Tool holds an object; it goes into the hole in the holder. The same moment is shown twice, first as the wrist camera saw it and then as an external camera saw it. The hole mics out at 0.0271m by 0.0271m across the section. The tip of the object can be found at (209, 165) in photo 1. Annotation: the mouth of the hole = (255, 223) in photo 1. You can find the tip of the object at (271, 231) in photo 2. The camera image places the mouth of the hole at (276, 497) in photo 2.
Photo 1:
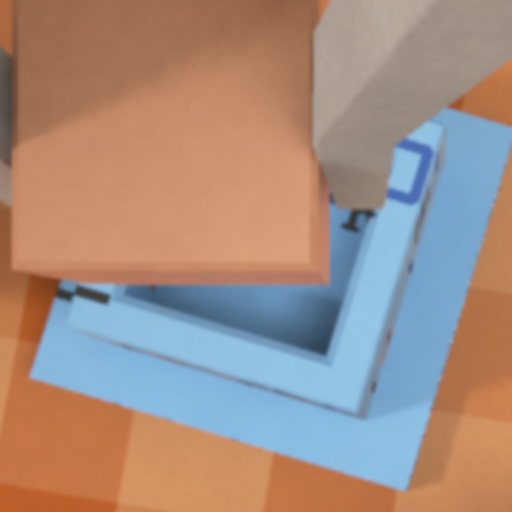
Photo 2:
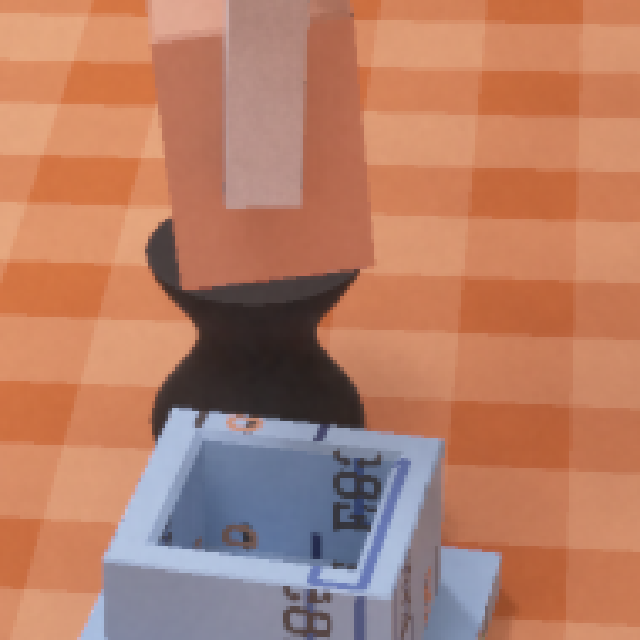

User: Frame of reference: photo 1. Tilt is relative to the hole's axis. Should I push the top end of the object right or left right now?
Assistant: Left
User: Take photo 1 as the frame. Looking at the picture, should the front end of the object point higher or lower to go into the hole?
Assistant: lower
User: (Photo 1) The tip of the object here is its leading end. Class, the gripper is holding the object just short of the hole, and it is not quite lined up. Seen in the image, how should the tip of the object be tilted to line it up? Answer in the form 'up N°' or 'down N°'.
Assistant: down 5°
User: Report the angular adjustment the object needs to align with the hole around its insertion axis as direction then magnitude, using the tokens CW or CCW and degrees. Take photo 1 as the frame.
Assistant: CW 17
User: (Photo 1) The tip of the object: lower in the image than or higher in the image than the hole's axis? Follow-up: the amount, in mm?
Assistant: 0 mm
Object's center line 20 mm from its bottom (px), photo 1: (188, 142)
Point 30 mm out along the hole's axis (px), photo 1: (225, 181)
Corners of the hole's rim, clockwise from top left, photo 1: (186, 93), (388, 154), (326, 355), (122, 294)
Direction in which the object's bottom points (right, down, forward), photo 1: [-0.05, -0.01, 1.00]
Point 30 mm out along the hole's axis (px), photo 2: (275, 309)
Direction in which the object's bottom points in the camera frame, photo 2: [0.17, 0.82, 0.55]
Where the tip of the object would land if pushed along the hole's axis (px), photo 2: (273, 496)
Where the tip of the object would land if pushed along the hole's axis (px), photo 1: (254, 227)
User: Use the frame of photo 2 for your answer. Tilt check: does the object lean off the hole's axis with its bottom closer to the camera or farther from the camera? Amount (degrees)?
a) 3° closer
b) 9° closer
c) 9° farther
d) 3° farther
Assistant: d
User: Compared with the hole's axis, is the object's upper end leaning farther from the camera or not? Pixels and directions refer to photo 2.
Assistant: No
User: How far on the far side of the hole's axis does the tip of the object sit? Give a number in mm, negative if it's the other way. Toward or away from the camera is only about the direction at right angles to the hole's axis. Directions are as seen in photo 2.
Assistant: 0
